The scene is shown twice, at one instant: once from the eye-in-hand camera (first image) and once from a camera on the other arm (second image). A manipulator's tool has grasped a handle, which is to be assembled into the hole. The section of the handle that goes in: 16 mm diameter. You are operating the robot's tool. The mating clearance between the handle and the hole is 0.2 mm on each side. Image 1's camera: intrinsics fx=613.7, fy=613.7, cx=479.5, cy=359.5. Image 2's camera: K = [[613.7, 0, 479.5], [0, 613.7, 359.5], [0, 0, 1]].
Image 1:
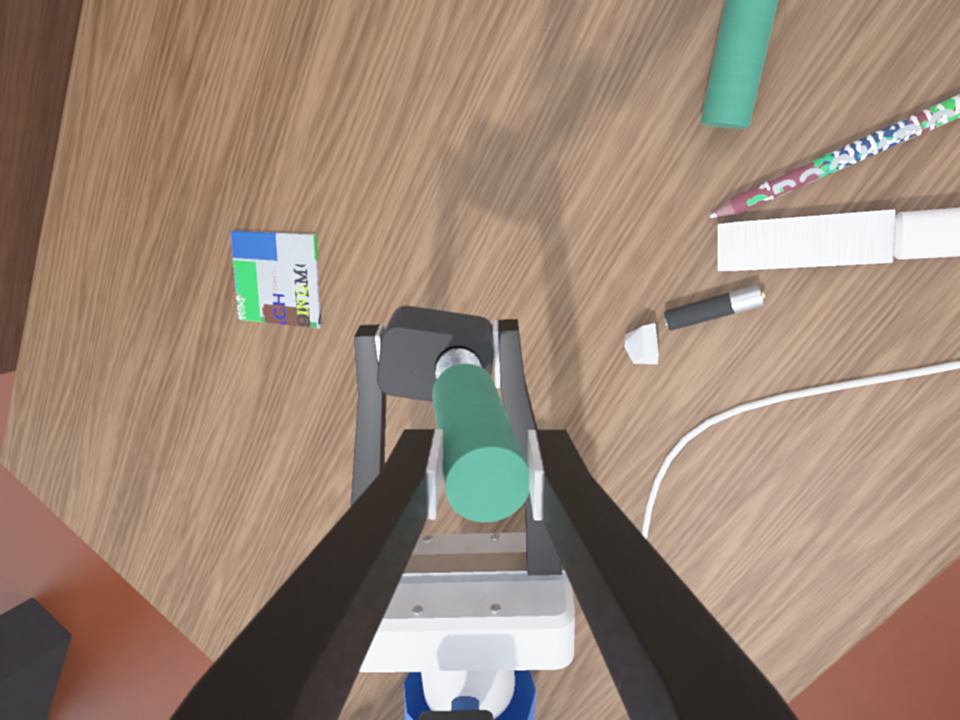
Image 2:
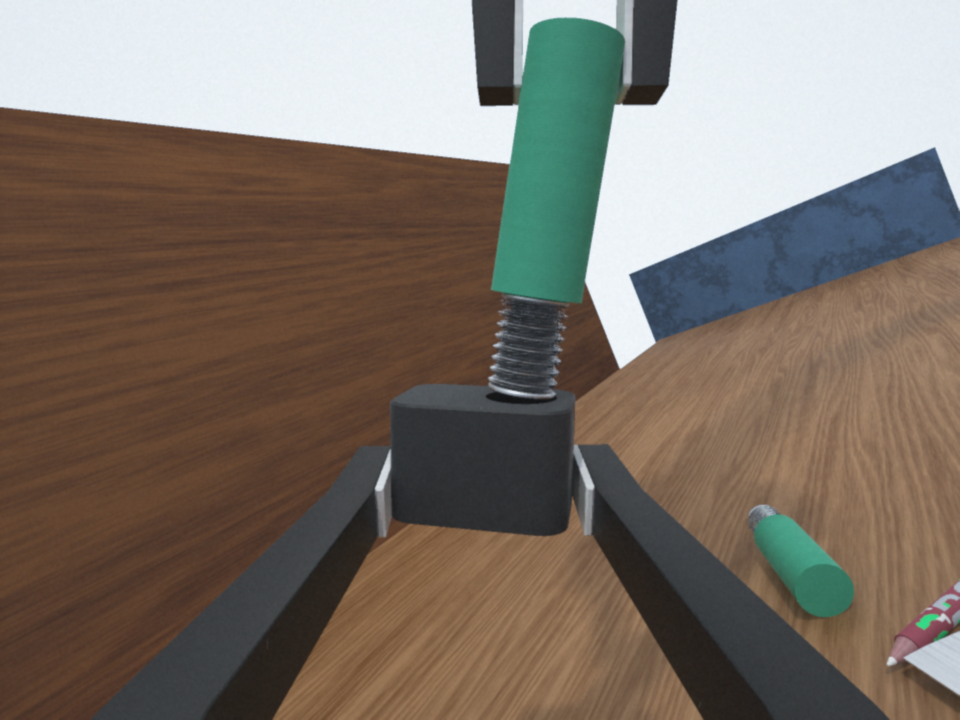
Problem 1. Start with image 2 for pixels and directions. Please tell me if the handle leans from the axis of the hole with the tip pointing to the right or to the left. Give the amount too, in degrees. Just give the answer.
7.6° left
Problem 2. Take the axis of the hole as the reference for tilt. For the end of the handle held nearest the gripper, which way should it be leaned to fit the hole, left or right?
left
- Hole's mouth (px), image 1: [458, 367]
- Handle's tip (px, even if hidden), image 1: [457, 368]
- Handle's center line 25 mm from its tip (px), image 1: [465, 397]
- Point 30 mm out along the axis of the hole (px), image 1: [454, 402]
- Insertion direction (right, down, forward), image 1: [0.01, -0.35, 0.94]
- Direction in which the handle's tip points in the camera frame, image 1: [-0.13, -0.34, 0.93]
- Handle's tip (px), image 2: [521, 392]
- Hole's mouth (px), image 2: [521, 396]
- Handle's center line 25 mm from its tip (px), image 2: [538, 283]
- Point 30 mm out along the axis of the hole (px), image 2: [523, 265]
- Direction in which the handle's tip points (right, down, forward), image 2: [-0.14, 0.98, 0.14]
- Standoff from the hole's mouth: 1.1 mm
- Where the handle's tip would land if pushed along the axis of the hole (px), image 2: [520, 396]
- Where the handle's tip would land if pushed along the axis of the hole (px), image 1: [458, 367]
